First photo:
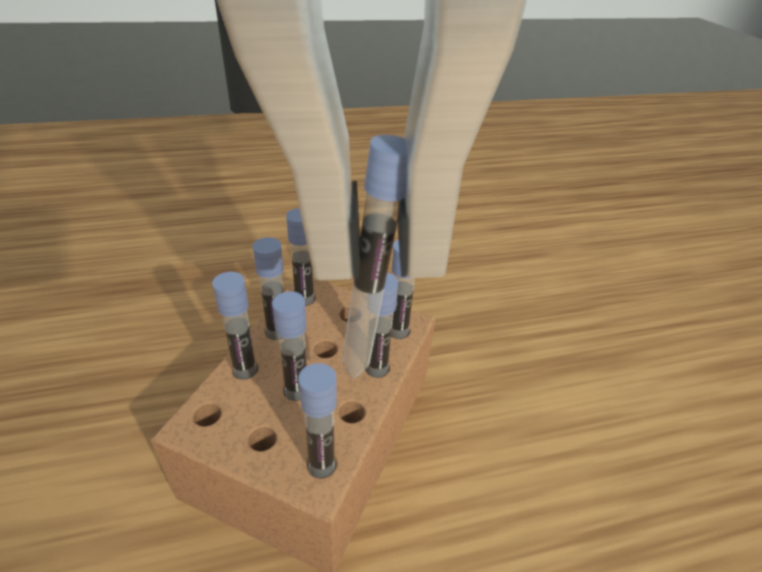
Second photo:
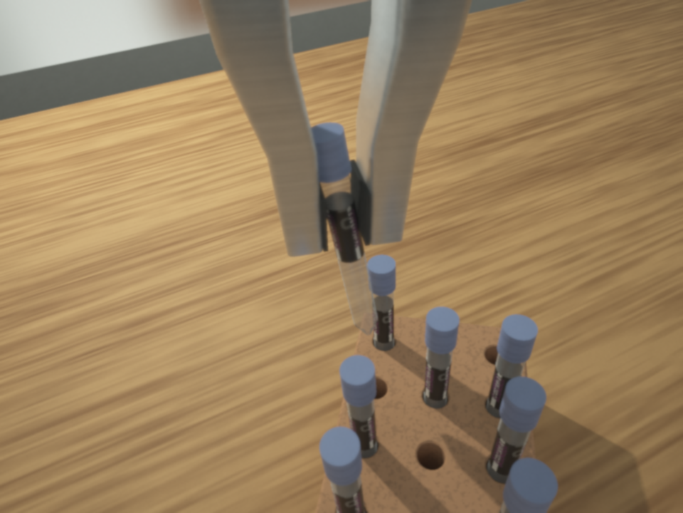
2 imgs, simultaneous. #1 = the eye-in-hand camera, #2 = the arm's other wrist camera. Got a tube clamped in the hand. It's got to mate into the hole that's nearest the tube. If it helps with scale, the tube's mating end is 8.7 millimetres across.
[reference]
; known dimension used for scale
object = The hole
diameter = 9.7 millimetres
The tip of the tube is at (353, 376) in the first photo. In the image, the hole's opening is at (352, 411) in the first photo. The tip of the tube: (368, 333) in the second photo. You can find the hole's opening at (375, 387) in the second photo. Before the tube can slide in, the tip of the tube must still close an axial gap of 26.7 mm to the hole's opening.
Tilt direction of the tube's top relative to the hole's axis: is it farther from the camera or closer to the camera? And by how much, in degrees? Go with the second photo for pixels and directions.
1° closer
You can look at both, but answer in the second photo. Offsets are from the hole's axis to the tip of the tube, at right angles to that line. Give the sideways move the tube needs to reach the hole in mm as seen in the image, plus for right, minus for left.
+1.3 mm
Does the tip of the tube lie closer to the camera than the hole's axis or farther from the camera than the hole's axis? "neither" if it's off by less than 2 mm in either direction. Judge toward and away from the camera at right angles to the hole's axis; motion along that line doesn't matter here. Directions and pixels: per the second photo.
farther
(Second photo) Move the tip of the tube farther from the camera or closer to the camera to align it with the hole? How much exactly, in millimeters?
5.6 mm closer
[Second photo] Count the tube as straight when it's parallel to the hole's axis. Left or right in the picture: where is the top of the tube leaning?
Left
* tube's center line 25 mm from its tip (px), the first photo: (362, 321)
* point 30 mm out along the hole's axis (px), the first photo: (353, 356)
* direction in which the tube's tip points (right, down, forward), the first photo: [-0.15, 0.76, 0.63]
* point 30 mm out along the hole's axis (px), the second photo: (372, 339)
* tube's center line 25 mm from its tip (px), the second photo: (357, 286)
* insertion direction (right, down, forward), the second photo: [0.08, 0.75, 0.65]
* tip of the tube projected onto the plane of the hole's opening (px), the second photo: (371, 375)
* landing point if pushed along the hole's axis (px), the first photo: (352, 424)
